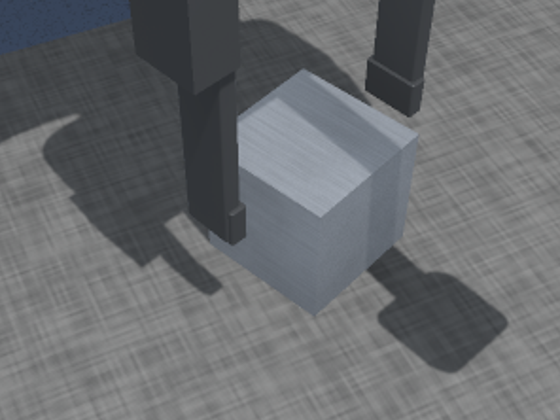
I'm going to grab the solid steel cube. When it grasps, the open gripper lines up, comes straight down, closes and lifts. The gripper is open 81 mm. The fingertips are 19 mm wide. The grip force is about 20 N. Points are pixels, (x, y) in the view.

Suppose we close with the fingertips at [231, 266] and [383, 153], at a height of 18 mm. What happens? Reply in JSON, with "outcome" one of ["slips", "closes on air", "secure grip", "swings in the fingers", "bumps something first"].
{"outcome": "secure grip"}
